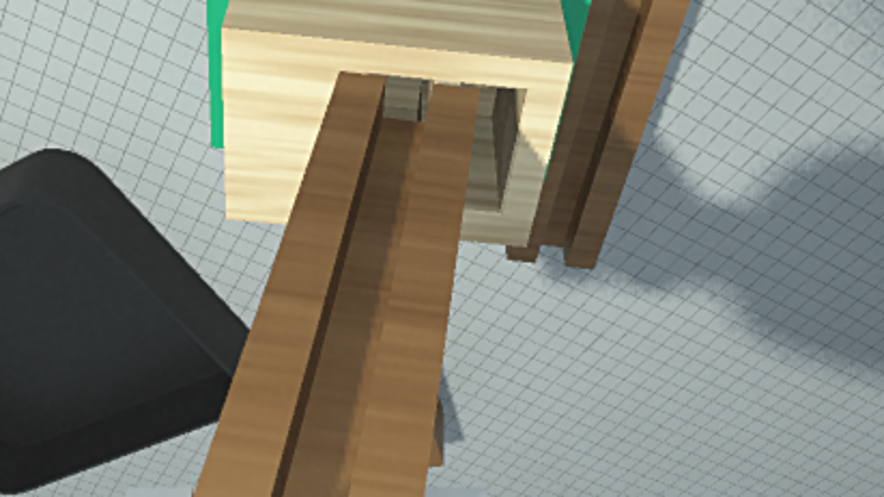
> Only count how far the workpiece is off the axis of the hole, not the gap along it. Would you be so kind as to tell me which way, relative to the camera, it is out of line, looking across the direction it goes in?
Toward the camera

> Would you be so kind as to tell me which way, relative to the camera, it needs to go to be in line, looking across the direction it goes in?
Away from the camera

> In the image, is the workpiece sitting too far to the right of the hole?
No

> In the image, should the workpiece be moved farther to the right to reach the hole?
Yes

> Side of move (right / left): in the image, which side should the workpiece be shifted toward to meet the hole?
Right

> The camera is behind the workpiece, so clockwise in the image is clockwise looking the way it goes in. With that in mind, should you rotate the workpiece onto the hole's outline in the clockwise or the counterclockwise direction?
Rotate it in the clockwise direction.

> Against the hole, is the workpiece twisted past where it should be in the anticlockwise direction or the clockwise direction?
anticlockwise

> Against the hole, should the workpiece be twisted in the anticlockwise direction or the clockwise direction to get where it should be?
clockwise

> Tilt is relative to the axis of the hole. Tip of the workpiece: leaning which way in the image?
Right

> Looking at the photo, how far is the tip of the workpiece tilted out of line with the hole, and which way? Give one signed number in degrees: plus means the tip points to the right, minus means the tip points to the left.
6°

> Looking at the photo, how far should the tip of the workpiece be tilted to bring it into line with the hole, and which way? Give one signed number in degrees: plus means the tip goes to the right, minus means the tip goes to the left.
-6°
